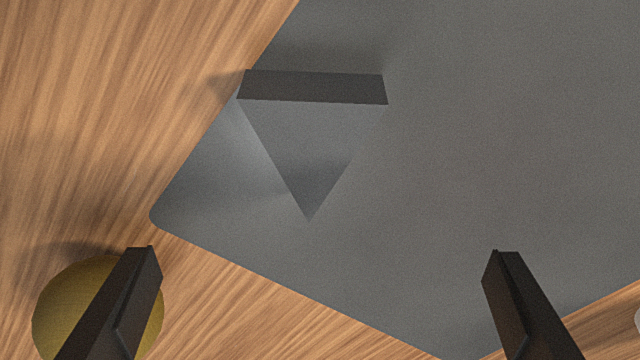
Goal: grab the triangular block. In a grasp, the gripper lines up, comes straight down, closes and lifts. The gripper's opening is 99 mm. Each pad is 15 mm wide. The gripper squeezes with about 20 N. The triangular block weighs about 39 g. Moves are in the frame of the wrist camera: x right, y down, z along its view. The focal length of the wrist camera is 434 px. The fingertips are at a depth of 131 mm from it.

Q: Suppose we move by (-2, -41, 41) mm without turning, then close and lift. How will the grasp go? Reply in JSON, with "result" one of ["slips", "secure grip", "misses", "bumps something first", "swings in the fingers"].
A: {"result": "secure grip"}

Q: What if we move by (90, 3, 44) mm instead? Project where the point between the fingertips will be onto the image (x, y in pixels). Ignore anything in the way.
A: (545, 250)

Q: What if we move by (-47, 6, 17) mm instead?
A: (184, 270)

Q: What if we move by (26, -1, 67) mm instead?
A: (378, 233)

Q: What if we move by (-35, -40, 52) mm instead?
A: (239, 144)

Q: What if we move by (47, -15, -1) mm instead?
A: (479, 212)

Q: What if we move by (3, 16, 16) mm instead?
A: (329, 300)
